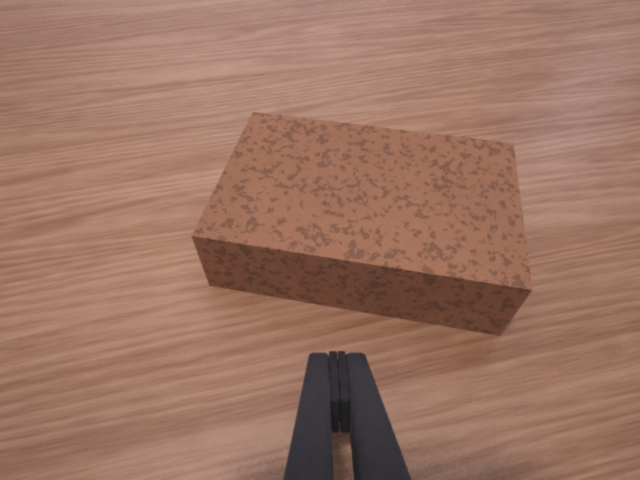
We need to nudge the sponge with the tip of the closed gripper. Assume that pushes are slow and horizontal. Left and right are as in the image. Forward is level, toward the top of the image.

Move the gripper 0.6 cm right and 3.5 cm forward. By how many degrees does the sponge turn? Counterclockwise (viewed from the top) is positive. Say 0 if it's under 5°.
0
